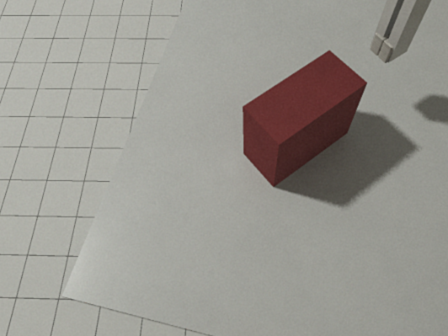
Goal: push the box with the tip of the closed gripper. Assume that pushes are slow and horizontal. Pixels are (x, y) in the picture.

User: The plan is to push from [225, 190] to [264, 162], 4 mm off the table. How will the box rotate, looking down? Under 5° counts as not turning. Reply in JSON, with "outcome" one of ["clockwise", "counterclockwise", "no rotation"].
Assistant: {"outcome": "no rotation"}

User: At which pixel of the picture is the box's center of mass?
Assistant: [300, 121]

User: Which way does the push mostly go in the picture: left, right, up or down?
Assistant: right
